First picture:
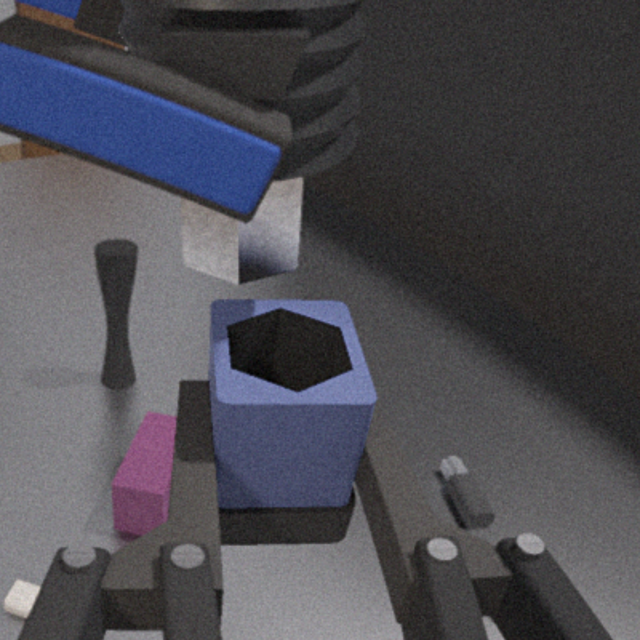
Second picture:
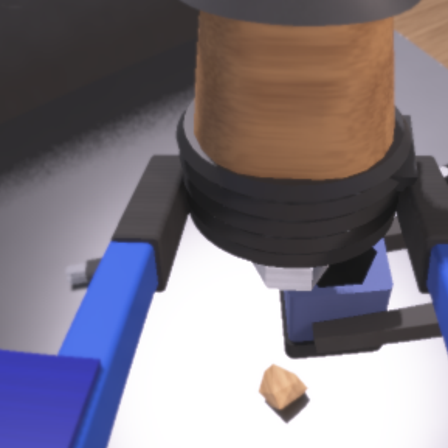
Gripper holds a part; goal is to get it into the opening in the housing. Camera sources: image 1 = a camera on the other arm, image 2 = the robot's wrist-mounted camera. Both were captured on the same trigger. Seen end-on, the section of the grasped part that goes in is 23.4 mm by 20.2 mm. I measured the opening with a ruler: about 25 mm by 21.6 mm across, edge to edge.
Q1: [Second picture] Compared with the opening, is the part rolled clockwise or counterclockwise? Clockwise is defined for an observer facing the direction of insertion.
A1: clockwise
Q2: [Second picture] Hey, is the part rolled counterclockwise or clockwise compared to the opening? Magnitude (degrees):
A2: clockwise, 7°
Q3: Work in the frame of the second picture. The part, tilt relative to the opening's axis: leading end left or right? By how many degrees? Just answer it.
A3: left, 1°
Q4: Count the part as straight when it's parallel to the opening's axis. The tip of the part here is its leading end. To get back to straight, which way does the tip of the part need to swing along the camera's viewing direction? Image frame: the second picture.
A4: Toward the camera
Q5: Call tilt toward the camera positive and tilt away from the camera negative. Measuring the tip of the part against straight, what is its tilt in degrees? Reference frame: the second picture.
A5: -2°
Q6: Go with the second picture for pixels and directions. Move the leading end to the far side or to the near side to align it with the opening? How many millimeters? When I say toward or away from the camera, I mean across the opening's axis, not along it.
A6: far side, 10.1 mm
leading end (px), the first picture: x=241, y=252
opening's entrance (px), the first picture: x=288, y=346
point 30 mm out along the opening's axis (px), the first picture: x=306, y=193
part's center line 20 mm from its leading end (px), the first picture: x=242, y=152
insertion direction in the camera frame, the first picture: [0.00, 0.72, 0.69]
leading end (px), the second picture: x=290, y=259
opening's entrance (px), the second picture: x=336, y=255
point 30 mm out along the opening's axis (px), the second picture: x=342, y=187
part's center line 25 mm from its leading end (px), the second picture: x=291, y=202
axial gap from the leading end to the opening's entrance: 11.0 mm
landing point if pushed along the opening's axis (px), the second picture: x=290, y=281
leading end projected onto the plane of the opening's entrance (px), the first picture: x=238, y=301
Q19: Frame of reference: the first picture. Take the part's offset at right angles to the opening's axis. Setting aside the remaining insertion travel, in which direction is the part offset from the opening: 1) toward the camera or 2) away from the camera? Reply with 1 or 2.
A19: 2
